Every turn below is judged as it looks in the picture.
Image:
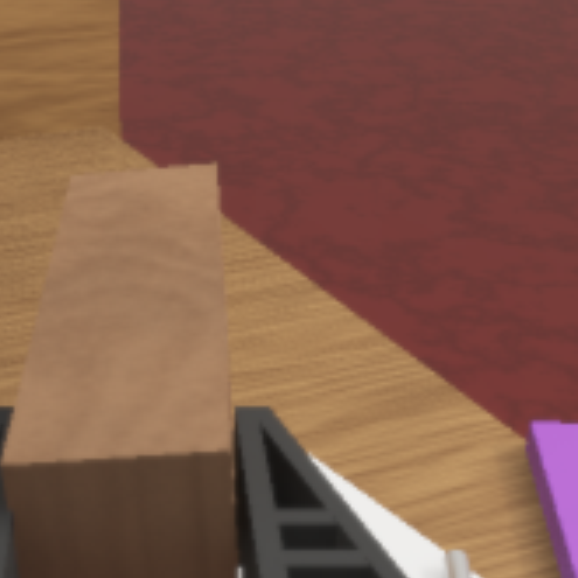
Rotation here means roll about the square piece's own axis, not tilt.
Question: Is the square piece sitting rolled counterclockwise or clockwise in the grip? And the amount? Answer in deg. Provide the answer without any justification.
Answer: counterclockwise, 6 degrees
